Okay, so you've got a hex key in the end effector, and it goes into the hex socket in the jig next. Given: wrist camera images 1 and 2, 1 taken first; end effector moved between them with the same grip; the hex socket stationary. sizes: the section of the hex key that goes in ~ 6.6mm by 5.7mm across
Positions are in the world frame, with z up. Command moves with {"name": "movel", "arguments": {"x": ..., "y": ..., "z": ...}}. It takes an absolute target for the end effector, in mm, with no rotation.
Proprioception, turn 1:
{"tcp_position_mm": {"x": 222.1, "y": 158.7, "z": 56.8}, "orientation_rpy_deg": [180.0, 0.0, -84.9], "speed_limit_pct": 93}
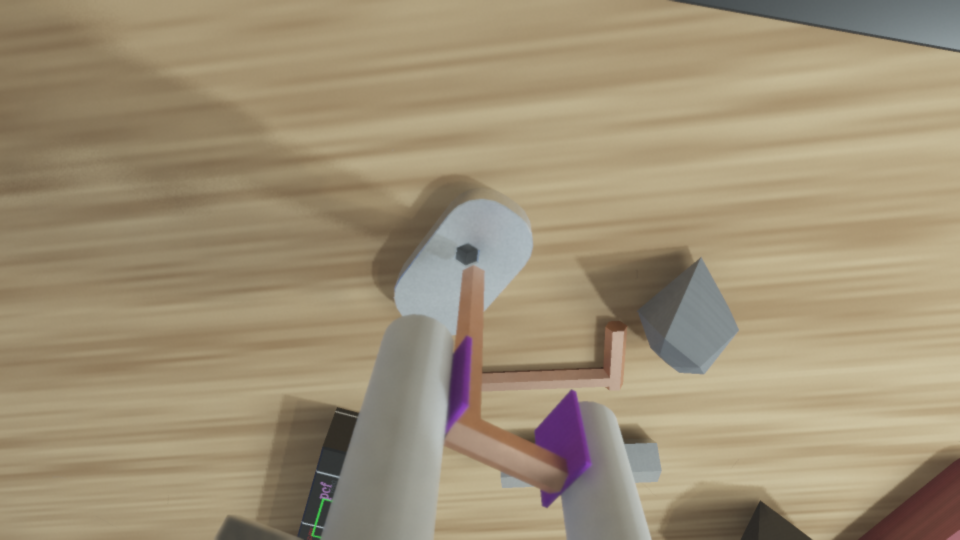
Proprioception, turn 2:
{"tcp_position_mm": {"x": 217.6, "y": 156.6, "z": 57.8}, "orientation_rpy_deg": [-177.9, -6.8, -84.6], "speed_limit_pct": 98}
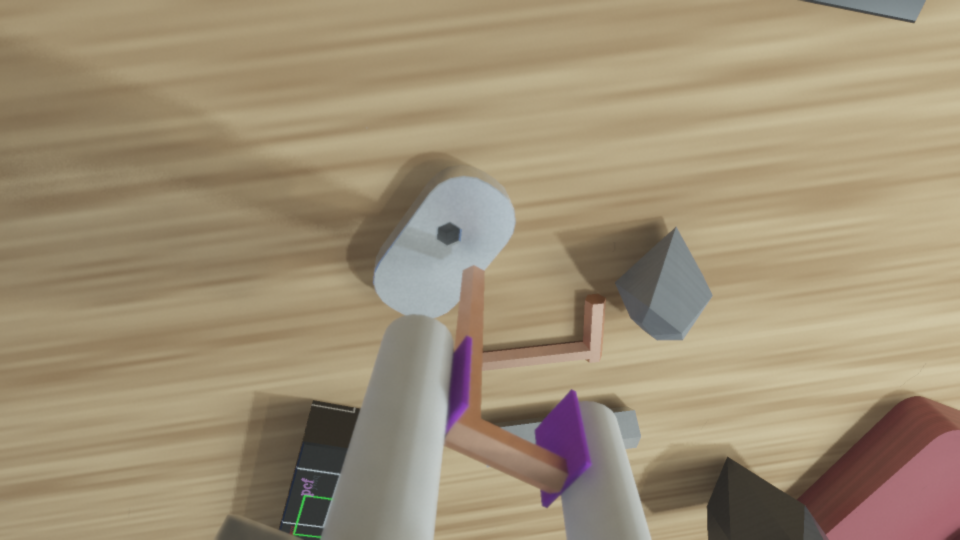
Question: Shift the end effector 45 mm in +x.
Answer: {"name": "movel", "arguments": {"x": 262.6, "y": 156.6, "z": 57.8}}
